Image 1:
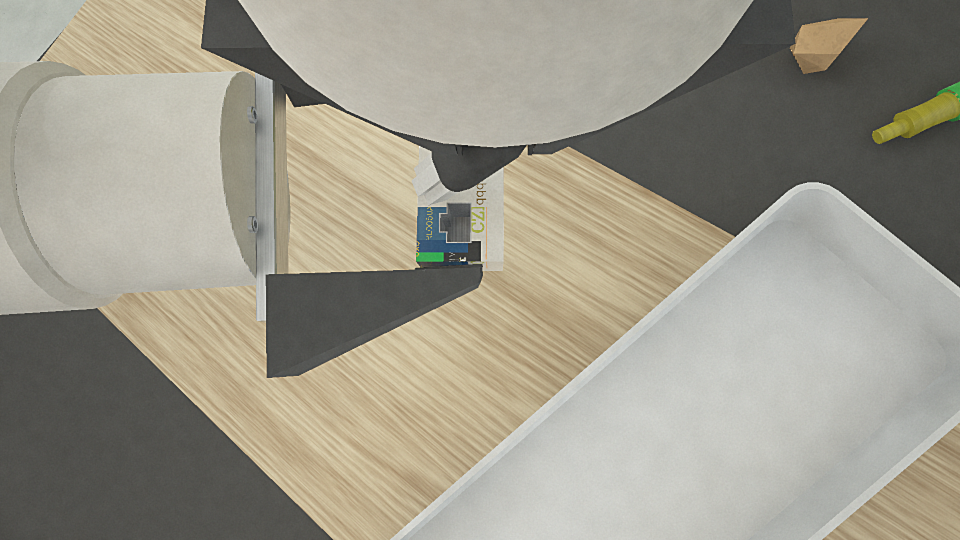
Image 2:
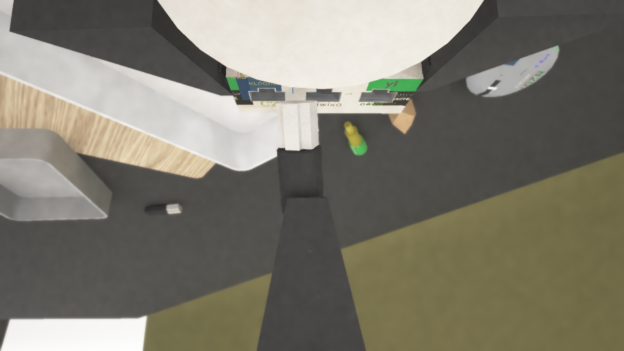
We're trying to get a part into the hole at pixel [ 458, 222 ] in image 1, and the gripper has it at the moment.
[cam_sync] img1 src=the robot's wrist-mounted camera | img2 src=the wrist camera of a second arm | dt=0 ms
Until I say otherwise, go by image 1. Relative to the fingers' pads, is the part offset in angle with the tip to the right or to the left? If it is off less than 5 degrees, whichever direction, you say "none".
left

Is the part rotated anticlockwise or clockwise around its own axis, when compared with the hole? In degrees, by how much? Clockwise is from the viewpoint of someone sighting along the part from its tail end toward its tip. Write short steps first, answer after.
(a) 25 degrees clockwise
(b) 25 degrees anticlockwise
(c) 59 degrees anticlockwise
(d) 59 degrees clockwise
Across its tip, its midline runs from (422,166) to (437,203)
Matched to the hole, that would run from (430,166) to (429,203)
So it's rolled about 25° anticlockwise
Final answer: b

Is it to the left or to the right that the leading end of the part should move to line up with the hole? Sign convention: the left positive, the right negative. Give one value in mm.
-4.9

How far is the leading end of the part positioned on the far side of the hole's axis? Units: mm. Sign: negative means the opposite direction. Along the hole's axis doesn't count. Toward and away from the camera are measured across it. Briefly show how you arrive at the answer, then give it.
Image 1: tip at (430,184), hole at (458,222)
Image 2: tip at (296,101), hole at (267,96)
Let g be the gap along the axis, d the offset away from image 1's camera, and s the offset to the right in image 1
s ≈ -4.9 mm
In image 1 it looks 12.9 mm out along the axis: 0.27 g + 0.96 d + 0.05 s = 12.9
In image 2 it looks 1.1 mm out along the axis: 0.89 g - 0.18 d + 0.42 s = 1.1
Solving: g = 6.0 mm, d = 12.0 mm
Final answer: 12.0

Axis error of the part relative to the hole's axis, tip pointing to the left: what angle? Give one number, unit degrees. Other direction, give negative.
32

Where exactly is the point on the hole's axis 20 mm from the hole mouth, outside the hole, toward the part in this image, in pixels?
(453,203)

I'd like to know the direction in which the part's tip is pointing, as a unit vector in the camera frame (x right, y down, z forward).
[-0.52, 0.20, 0.83]

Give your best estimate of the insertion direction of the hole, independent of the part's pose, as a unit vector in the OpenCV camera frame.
[0.02, 0.18, 0.98]

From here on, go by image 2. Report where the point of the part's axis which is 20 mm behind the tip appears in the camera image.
(299,161)

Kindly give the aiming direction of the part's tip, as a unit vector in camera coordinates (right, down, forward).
[-0.04, -0.95, -0.30]

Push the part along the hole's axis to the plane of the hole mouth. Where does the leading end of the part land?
(296,84)

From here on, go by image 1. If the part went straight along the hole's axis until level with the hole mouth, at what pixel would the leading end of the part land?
(432,191)

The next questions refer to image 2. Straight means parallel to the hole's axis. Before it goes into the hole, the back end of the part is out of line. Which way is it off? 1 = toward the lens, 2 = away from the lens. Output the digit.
2

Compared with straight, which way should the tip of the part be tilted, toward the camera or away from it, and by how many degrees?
Away from the camera, 32°

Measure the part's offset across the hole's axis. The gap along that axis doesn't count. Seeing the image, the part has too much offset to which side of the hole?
The right
